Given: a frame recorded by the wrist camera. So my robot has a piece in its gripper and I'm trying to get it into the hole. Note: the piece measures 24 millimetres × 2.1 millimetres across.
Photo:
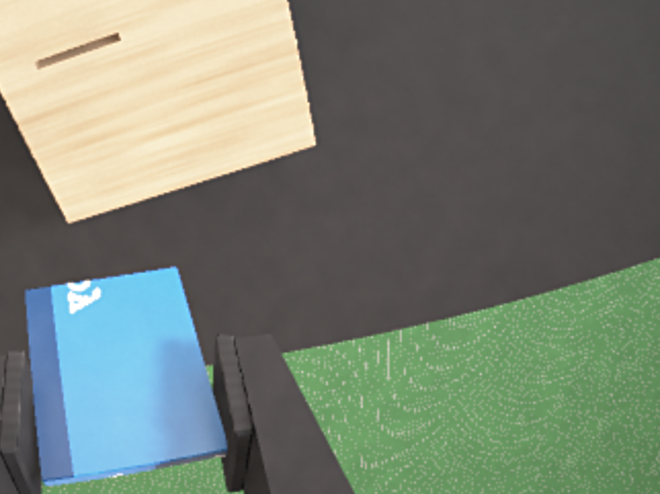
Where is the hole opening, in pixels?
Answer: [77, 51]

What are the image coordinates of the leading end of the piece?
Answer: [101, 282]

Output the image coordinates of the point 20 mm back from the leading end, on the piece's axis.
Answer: [121, 391]

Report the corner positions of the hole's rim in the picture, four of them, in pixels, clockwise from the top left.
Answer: [33, 61], [118, 32], [121, 40], [37, 69]

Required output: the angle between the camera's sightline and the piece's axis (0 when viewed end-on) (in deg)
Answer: 51 degrees

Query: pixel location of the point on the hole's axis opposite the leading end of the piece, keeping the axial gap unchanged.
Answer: [83, 285]

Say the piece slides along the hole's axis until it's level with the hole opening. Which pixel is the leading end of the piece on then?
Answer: [87, 49]

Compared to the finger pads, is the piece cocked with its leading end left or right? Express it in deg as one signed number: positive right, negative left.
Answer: -6

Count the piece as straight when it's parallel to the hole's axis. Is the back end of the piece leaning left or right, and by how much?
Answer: Right, 5°

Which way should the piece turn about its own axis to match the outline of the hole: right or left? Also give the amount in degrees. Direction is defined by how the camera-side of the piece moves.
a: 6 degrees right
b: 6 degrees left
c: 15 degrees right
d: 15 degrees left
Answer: d

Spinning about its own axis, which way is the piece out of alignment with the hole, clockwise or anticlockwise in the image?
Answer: It's out clockwise.

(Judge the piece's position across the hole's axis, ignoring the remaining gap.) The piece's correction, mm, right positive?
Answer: -2.9 mm

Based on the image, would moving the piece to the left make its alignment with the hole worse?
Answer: No

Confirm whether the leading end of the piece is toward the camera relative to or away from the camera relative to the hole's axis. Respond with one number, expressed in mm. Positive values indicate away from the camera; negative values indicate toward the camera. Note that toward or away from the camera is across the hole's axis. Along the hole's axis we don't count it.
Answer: -0.5

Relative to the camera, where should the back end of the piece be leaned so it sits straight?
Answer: Toward the camera

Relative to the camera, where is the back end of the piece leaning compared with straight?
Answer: Away from the camera
